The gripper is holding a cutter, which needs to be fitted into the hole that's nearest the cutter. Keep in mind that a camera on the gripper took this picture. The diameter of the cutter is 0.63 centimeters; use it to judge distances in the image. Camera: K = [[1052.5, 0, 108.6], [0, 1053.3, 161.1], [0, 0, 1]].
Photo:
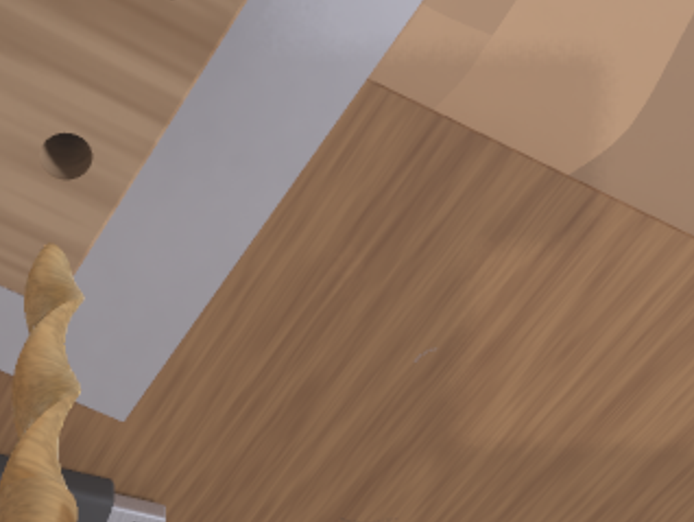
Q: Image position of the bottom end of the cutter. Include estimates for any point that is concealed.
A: (57, 267)

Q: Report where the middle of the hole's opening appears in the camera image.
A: (66, 156)

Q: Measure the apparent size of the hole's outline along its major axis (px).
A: 53 px

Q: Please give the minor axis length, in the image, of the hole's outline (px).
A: 47 px

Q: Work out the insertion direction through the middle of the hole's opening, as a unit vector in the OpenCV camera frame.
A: [0.00, -0.46, 0.89]

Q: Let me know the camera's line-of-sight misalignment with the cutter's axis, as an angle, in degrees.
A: 30°

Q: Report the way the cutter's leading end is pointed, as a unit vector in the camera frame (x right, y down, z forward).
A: [0.00, -0.40, 0.91]

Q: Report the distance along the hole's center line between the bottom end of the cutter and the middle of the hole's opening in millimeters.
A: 28.5 mm

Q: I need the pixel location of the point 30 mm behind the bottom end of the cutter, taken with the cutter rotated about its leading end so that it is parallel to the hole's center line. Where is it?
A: (41, 461)

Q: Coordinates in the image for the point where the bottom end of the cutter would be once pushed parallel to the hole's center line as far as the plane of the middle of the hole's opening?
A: (66, 150)

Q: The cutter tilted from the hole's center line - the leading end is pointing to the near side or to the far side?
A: Far side

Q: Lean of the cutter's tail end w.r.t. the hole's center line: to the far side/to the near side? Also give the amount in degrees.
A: Near side, 3°

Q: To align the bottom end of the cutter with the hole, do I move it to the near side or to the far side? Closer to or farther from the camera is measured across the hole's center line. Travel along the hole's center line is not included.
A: Far side

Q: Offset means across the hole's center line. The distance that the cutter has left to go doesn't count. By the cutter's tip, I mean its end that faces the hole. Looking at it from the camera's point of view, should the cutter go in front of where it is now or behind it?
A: behind
